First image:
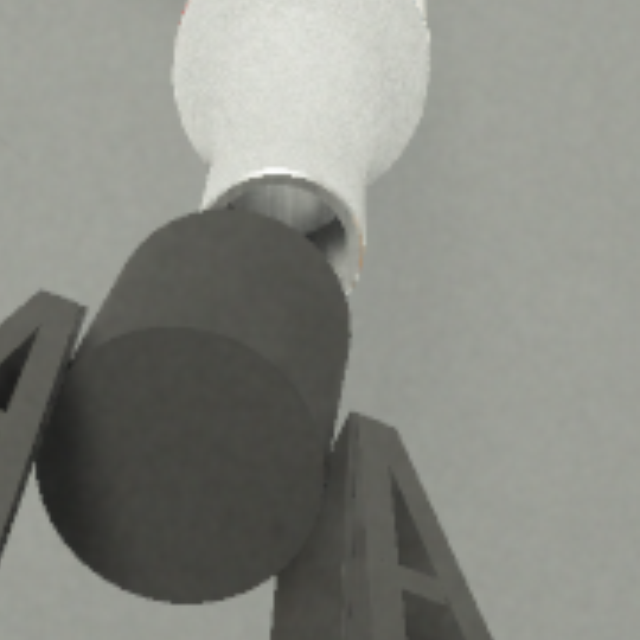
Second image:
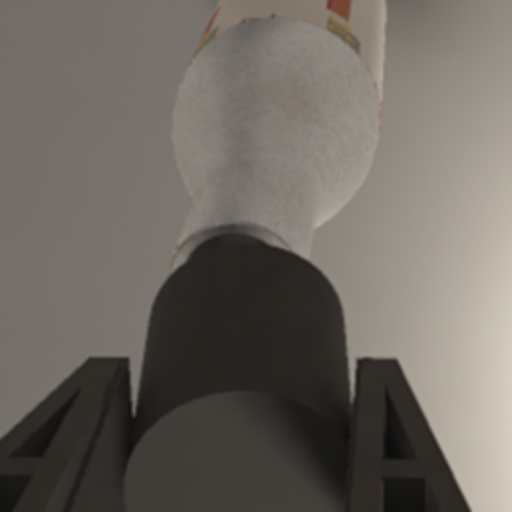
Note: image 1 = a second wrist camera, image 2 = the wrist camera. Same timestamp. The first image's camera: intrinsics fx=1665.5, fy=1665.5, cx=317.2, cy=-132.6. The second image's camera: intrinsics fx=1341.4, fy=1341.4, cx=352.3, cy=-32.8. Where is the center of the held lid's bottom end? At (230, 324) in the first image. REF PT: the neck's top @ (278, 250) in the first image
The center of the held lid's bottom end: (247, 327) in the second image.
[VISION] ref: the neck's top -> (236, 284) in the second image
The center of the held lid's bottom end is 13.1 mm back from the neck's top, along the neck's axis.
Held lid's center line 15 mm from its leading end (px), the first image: (202, 401)
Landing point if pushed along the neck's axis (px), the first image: (242, 256)

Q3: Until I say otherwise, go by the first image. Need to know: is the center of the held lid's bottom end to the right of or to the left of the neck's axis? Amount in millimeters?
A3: 3.3 mm left
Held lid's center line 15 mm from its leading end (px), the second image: (244, 416)
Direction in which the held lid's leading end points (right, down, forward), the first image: [0.09, -0.13, 0.99]

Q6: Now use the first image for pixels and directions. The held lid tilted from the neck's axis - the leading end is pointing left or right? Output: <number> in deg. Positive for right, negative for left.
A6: +4.3

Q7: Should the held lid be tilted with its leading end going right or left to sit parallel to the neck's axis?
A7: Left
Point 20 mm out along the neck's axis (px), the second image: (212, 378)

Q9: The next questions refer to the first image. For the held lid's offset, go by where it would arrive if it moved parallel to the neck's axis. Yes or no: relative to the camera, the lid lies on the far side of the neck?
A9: Yes

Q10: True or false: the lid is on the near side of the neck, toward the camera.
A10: False

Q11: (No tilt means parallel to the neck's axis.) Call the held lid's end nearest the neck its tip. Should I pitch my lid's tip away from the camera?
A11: No.

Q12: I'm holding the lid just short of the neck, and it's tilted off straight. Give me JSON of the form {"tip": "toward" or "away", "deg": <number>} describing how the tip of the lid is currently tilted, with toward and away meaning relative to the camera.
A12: {"tip": "away", "deg": 4.9}
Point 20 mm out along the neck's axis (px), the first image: (265, 358)
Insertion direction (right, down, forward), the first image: [0.03, -0.22, 0.97]
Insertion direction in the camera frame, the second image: [0.04, -0.26, 0.96]
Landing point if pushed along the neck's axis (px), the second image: (260, 268)

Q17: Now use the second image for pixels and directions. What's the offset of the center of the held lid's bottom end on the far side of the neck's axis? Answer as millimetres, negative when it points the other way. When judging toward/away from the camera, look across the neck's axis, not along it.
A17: -2.6

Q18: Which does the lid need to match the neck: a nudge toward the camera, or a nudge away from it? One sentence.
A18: It needs a nudge away from the camera.

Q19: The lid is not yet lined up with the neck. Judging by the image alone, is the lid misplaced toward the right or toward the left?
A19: Toward the right
